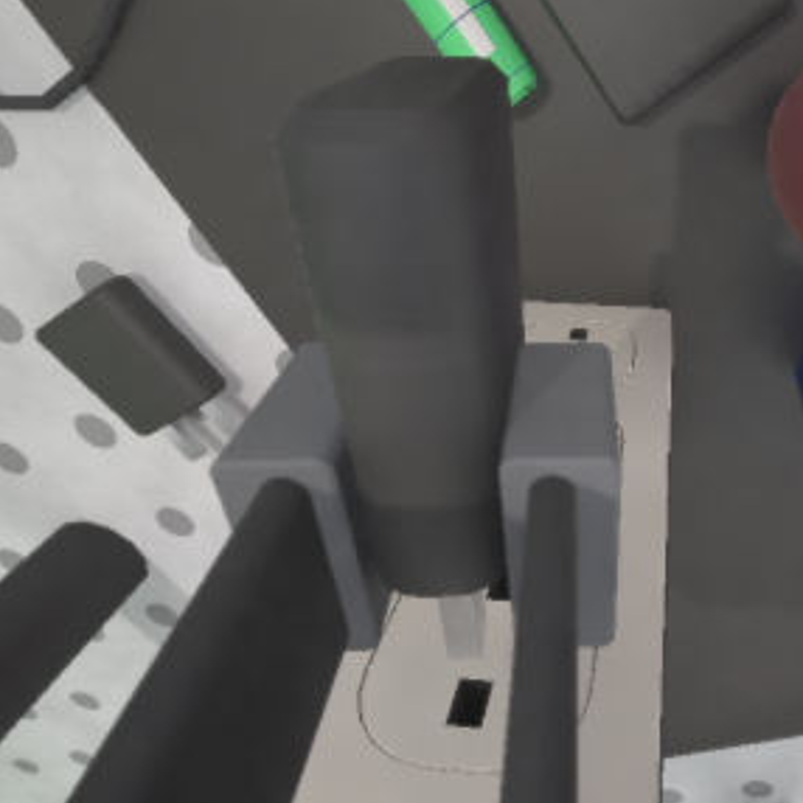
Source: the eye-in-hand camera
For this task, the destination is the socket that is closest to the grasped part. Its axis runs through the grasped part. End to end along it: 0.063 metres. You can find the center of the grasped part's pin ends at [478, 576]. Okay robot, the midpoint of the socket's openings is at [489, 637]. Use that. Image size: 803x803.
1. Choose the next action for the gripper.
Turn the grasped part 7.7° clockwise, as seen from its rear end. Then guide it straight in.

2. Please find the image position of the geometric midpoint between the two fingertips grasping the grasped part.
[465, 432]

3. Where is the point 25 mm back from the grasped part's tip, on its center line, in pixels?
[459, 429]

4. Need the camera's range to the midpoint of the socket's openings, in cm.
11.0 cm

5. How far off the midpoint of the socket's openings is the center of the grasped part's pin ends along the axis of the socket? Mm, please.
13.6 mm

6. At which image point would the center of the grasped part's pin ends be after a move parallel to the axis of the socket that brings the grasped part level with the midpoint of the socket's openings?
[486, 639]

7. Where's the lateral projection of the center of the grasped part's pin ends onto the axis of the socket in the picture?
[481, 574]

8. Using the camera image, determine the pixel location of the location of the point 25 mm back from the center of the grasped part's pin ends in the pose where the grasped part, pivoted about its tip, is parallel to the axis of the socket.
[460, 429]
